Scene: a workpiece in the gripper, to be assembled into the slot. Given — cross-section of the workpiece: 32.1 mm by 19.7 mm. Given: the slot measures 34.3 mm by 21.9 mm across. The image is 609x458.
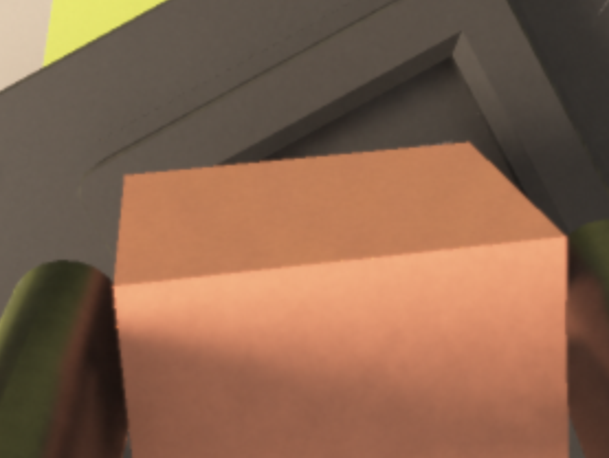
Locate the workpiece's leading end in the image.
[307, 259]
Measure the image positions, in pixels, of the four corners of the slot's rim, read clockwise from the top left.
[171, 210], [454, 56], [549, 234], [271, 386]
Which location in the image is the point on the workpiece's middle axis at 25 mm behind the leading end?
[348, 373]
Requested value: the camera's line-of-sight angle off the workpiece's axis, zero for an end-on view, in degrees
21 deg
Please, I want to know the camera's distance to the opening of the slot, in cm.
12.8 cm
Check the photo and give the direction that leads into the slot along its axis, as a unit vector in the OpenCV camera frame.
[-0.04, -0.09, 0.99]
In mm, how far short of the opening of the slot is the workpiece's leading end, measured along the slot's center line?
Can't tell exactly from nearly end-on: roughly 5 to 19 mm. A side view would help.
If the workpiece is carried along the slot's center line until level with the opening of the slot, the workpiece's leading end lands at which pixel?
[308, 228]
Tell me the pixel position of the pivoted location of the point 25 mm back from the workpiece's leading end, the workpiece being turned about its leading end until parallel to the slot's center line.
[304, 333]
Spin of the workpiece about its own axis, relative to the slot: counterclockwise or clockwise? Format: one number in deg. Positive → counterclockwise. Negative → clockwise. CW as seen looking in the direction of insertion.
-25
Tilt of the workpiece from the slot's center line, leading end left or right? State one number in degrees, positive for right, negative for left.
-7
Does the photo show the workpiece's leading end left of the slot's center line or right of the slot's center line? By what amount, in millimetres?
Left, 5.7 mm
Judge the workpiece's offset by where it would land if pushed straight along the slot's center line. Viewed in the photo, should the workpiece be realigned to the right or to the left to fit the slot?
Right
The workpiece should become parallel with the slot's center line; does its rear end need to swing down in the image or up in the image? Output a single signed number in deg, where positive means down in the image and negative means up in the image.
-7
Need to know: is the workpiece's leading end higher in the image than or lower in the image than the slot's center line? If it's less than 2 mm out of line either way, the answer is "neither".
neither
